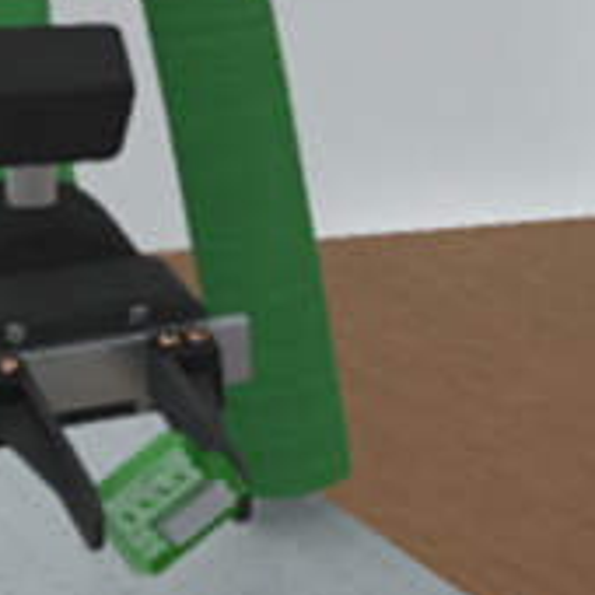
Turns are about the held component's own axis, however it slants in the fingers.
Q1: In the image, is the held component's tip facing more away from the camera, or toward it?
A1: Toward

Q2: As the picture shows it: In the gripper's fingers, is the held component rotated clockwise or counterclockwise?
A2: Counterclockwise
